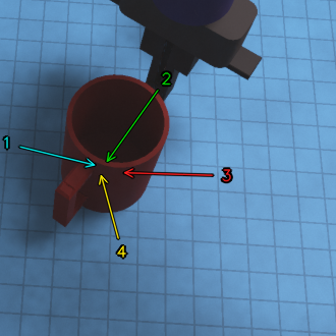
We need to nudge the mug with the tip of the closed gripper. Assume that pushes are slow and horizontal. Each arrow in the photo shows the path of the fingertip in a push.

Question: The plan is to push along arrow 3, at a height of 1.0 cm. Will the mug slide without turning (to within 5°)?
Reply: Yes.
